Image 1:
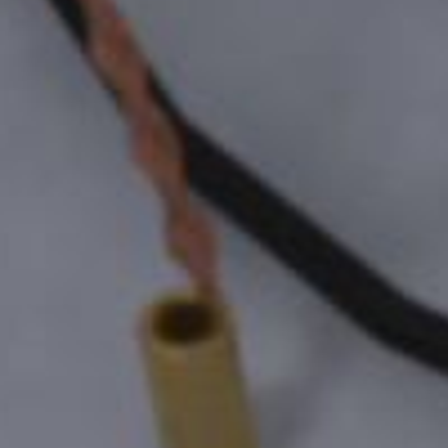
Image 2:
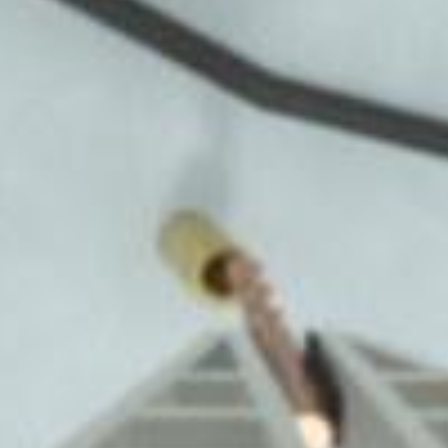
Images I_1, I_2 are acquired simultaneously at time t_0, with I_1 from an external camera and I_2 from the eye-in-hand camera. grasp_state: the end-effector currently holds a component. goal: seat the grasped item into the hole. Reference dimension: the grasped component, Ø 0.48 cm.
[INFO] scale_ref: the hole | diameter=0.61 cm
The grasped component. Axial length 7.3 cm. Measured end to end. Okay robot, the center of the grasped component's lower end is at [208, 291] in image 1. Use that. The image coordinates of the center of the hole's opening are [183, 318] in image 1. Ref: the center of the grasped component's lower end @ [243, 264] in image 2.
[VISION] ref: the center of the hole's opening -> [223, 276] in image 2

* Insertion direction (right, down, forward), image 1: [0.11, 0.80, 0.59]
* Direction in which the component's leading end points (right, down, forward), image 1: [0.26, 0.82, 0.51]
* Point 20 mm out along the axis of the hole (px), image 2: [262, 312]
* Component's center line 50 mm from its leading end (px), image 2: [281, 367]
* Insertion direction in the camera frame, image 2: [-0.16, -0.25, 0.96]
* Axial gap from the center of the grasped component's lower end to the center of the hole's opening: 2 mm
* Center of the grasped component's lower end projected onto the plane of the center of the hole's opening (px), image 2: [239, 260]
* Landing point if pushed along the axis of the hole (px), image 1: [211, 308]
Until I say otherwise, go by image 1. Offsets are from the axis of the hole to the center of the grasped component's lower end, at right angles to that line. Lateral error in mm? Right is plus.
3 mm
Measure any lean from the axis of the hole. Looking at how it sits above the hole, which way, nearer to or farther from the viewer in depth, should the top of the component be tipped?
Toward the viewer
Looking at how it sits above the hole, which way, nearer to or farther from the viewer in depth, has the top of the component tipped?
Away from the viewer
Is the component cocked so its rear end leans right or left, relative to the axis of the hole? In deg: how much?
Left, 8°
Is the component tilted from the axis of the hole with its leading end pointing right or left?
Right
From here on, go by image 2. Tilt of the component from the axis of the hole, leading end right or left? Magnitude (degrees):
Right, 10°
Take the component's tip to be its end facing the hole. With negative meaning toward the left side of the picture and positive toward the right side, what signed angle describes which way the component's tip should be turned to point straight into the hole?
-10°
